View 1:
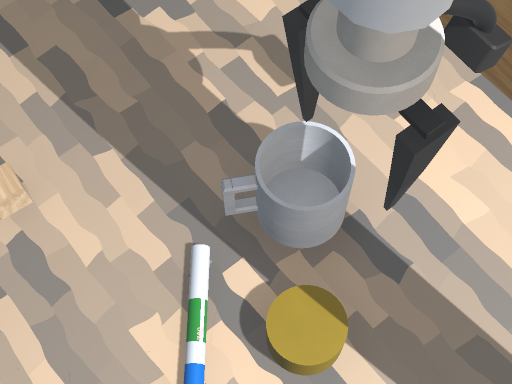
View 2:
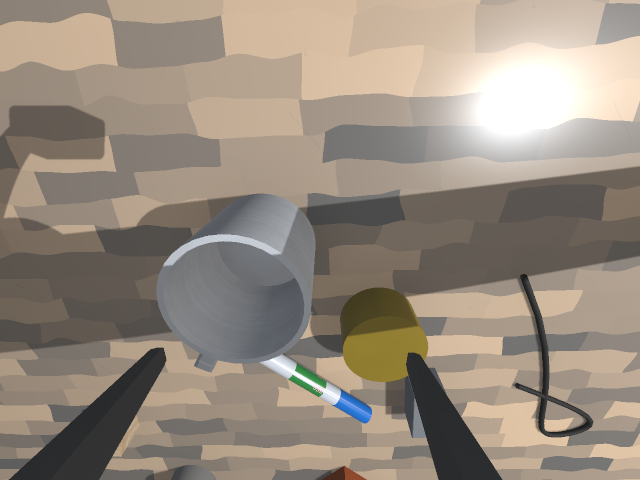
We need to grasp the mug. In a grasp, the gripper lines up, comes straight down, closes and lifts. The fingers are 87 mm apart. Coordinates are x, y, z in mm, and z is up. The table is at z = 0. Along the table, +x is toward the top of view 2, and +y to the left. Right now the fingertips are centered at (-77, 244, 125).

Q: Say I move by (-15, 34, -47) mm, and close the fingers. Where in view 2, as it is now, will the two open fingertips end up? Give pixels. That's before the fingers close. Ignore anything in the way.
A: (153, 308) and (315, 311)

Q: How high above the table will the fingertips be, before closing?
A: 78 mm

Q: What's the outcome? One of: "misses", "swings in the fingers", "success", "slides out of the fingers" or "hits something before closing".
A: success

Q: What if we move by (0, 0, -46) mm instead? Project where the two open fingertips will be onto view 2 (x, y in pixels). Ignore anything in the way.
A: (212, 285) and (382, 288)

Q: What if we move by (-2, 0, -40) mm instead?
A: (208, 294) and (384, 298)

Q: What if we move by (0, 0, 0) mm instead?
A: (165, 353) and (406, 358)

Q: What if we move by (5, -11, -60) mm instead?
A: (240, 264) and (399, 267)
